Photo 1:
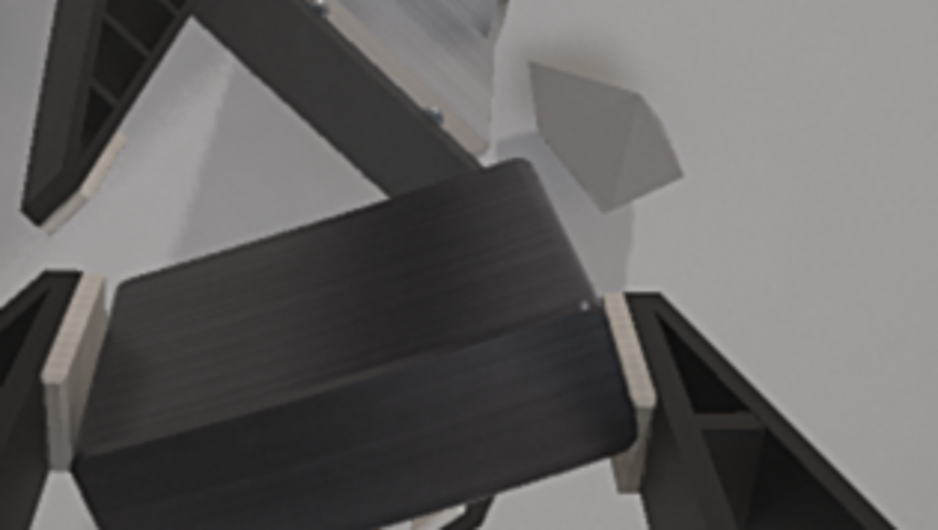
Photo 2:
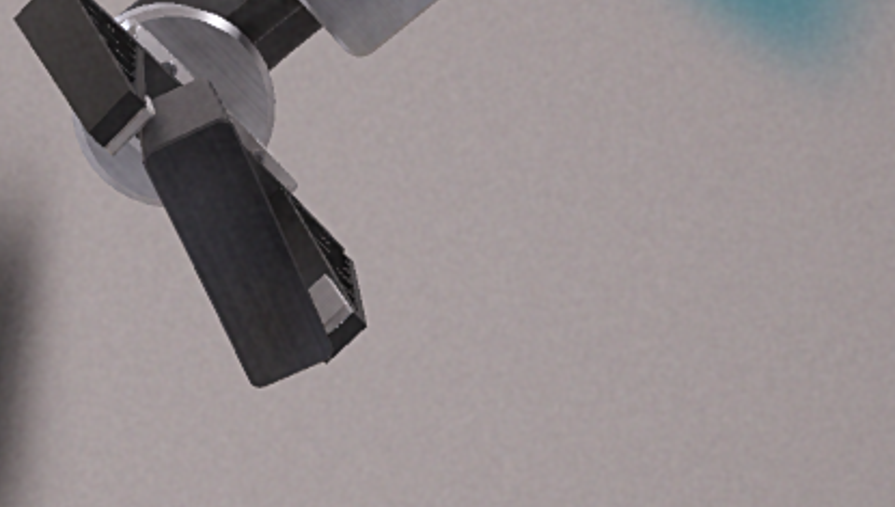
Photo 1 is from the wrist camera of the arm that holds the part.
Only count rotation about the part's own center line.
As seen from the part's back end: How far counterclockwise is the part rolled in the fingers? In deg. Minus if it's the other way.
20
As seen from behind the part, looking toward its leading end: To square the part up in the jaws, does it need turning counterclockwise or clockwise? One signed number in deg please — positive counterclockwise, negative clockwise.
-20
